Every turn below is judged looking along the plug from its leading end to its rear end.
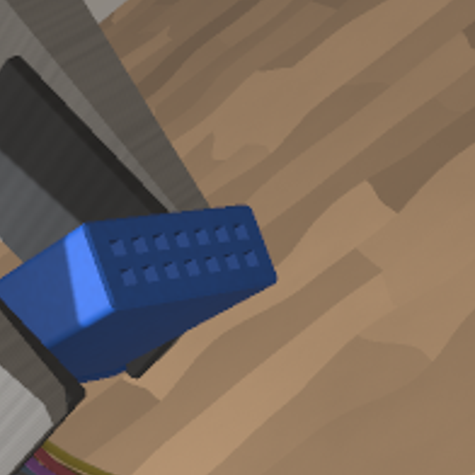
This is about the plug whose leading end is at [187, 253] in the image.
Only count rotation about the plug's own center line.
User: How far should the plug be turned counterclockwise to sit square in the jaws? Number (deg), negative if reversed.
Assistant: 19
